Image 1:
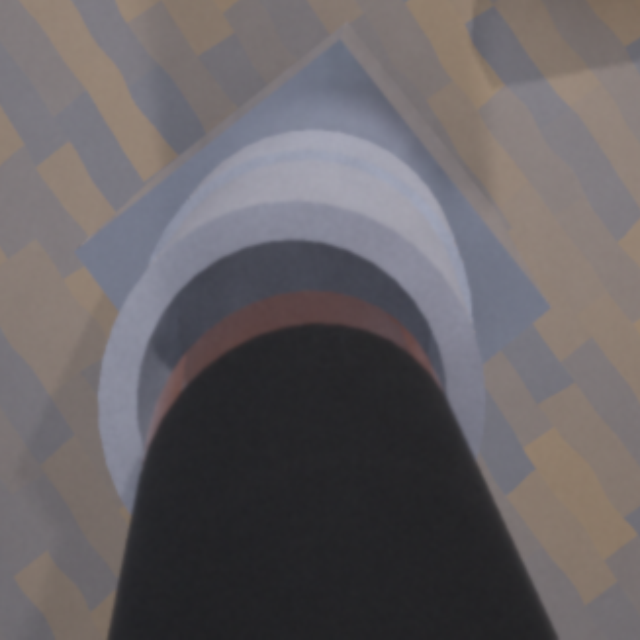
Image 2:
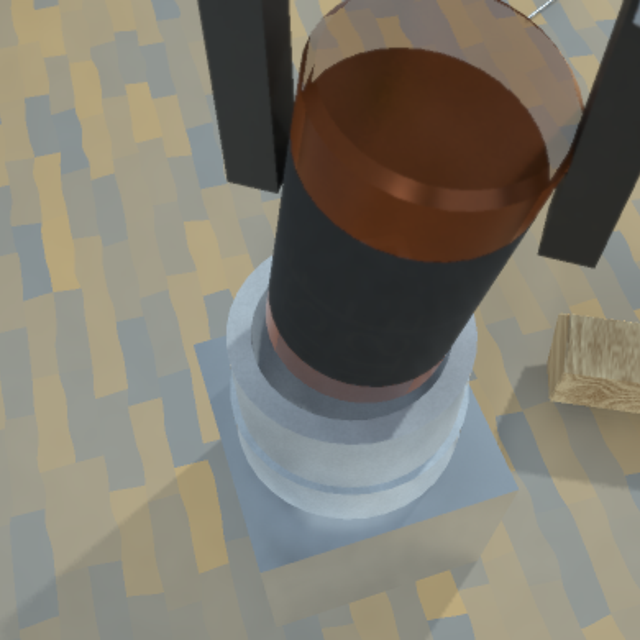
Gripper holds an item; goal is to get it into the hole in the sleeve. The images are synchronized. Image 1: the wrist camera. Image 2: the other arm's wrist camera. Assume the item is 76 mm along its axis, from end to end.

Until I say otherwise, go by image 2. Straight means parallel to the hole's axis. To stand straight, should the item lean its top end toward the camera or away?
away
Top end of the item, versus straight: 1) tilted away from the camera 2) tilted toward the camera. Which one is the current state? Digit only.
2
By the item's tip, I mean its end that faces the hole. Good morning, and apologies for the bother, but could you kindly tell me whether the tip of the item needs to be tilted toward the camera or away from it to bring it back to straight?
Toward
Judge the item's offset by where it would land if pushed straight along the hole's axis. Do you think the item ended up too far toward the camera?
Yes
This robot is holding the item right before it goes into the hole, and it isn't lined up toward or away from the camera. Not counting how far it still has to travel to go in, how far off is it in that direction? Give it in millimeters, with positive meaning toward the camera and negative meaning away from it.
+1.6 mm
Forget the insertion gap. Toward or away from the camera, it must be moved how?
Away from the camera
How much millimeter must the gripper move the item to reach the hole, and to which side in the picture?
1.3 mm to the left
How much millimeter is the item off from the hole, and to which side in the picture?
1.3 mm to the right
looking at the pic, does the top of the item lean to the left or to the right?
right
